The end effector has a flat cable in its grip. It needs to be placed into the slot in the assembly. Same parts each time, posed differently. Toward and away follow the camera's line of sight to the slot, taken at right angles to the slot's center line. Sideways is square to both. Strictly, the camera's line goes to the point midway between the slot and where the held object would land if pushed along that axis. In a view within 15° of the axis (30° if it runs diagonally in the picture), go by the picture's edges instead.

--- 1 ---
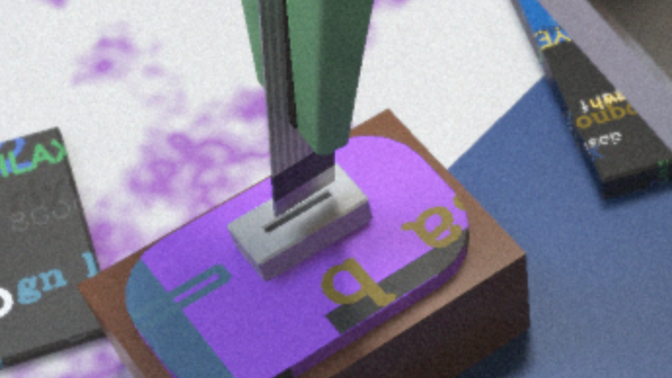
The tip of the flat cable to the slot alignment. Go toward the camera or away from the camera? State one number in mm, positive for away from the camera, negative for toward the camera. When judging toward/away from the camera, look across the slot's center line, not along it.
0.8
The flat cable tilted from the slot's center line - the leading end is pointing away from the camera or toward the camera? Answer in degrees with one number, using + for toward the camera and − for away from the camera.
-5
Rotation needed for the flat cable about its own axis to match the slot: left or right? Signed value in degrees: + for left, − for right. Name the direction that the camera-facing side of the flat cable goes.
6
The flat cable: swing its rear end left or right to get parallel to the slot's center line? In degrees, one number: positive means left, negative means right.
8
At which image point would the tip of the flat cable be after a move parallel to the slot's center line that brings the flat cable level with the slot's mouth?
[308, 212]
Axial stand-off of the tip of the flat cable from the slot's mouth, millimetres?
3.5 mm

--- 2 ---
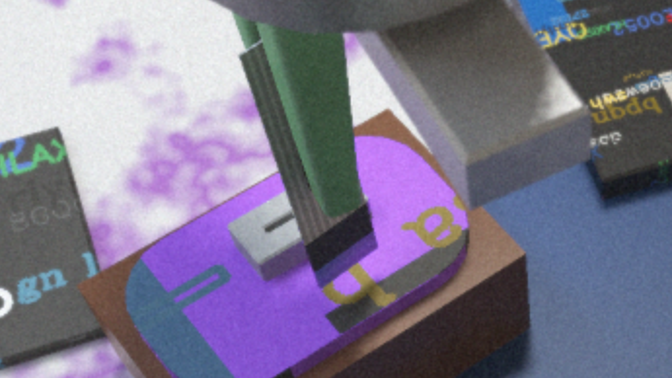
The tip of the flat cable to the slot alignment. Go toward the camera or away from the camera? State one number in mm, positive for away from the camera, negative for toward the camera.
13.1
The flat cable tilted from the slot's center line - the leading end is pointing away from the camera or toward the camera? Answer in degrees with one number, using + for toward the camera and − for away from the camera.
4
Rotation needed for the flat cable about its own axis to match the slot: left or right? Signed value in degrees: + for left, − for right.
6
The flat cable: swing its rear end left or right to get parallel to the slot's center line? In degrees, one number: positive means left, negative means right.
-1
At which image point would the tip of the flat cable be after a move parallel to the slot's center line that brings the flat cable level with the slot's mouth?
[348, 268]
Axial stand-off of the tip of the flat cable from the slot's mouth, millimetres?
0.2 mm

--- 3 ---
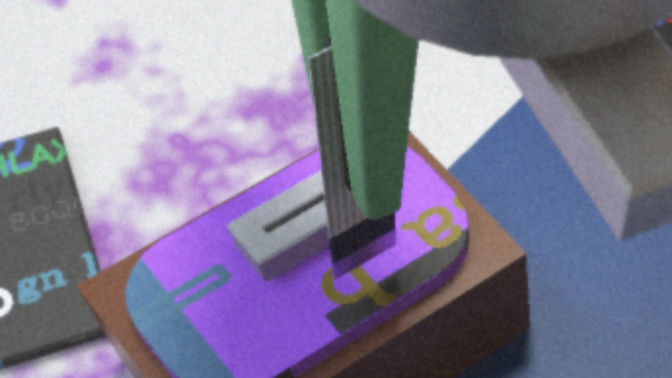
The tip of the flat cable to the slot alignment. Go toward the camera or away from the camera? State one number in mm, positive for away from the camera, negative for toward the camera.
12.9
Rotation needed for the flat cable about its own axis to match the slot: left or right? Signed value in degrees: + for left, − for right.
2
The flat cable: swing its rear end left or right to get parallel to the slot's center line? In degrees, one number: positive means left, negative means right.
6
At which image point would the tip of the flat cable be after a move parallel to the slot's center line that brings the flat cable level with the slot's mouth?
[365, 263]
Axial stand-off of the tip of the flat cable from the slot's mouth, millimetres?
0.6 mm

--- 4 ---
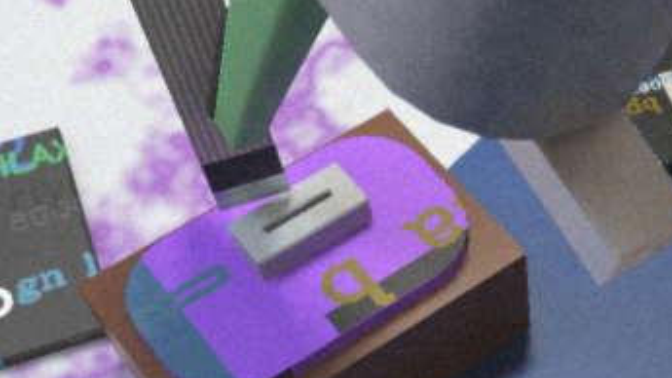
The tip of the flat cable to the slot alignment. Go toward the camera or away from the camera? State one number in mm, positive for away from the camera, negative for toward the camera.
-3.4
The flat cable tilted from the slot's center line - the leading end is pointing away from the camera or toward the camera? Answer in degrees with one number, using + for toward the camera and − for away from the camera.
4
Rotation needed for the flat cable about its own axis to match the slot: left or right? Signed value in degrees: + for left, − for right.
-18
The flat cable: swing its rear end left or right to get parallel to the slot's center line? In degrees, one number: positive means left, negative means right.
-2
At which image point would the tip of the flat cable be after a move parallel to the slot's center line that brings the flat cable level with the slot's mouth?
[256, 204]
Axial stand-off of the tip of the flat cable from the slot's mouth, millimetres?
1.1 mm

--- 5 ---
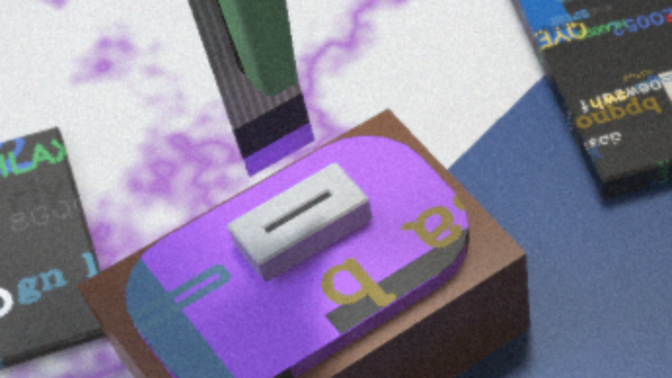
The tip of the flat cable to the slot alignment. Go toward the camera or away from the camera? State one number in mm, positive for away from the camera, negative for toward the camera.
0.0
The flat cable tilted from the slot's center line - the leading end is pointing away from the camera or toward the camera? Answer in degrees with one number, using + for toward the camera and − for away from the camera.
0
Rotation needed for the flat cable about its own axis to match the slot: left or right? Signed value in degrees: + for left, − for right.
0
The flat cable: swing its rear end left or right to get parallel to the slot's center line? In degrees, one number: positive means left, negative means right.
0
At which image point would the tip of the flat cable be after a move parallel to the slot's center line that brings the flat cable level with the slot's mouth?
[297, 210]
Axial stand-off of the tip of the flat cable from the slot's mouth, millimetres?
12.5 mm

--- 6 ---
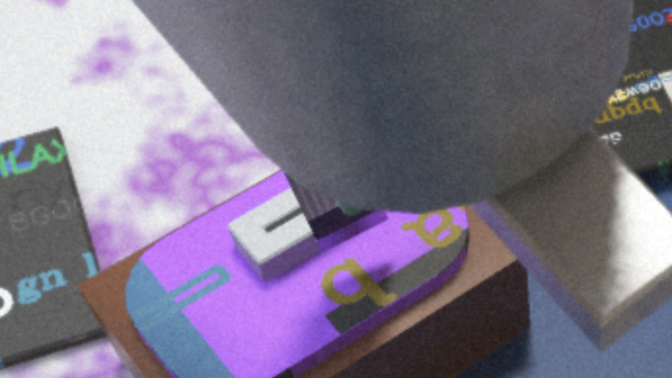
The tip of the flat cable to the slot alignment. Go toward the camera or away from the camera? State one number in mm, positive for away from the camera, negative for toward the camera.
8.5
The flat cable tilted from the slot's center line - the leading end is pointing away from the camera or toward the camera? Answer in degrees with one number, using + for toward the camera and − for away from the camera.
-10
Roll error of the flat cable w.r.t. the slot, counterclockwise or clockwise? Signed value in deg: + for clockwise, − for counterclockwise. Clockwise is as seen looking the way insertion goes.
10
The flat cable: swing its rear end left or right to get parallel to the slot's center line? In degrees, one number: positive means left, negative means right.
-4
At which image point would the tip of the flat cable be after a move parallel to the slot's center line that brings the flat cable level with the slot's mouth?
[356, 241]
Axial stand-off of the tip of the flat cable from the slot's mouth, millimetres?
1.8 mm

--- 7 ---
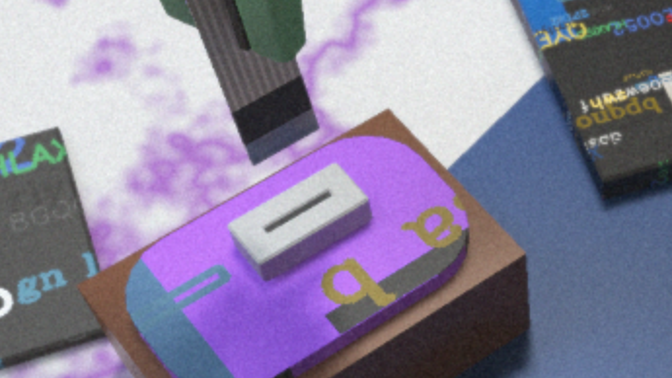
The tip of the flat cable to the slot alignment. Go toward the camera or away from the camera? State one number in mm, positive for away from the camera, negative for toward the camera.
1.3
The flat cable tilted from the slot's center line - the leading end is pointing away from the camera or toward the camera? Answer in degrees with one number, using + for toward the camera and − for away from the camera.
7
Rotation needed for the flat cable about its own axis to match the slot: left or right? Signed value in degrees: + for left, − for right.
0
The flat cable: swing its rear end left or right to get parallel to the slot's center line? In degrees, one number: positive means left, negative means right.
-3
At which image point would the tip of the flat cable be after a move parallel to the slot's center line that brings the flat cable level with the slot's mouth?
[306, 215]
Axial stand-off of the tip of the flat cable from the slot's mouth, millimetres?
16.0 mm

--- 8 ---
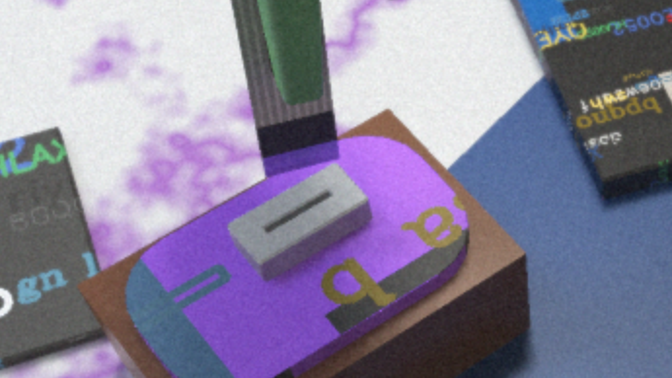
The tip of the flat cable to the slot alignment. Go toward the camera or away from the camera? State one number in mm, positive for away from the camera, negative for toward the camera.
1.0
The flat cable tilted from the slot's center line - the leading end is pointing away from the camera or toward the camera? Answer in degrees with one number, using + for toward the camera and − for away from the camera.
1
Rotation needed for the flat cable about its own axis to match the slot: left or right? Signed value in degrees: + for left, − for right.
-15
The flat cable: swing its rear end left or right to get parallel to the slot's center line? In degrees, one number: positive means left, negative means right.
5
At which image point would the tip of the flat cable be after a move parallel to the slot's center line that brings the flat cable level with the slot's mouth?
[315, 211]
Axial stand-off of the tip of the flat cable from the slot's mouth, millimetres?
10.7 mm
